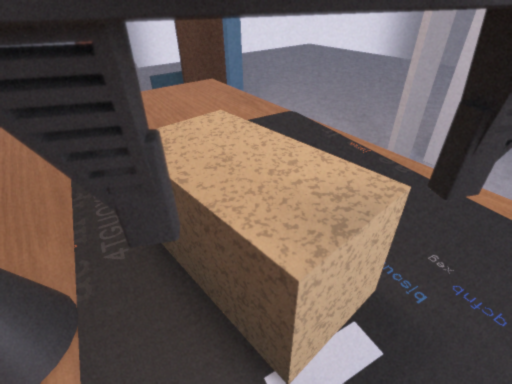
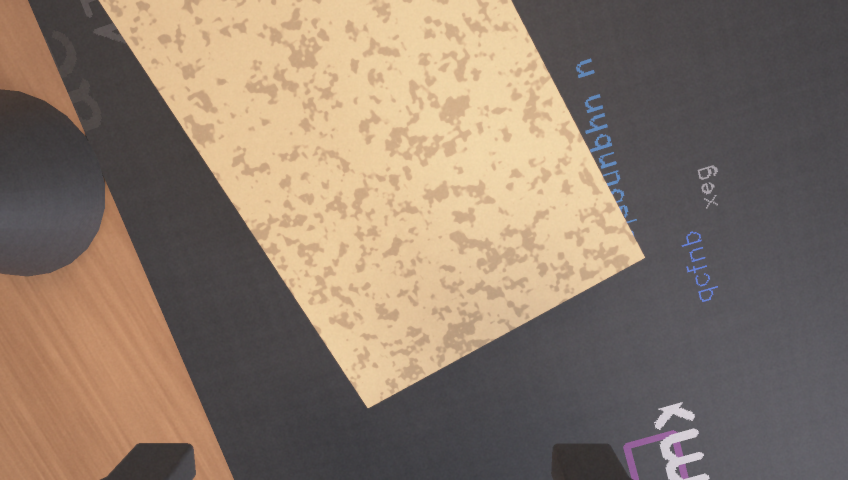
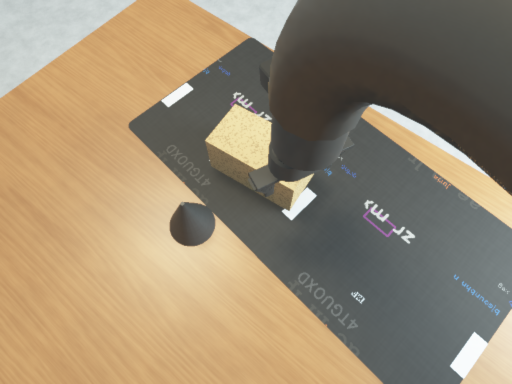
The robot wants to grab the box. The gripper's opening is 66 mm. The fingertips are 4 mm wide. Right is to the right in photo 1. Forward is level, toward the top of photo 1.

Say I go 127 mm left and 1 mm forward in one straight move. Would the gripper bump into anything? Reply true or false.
false
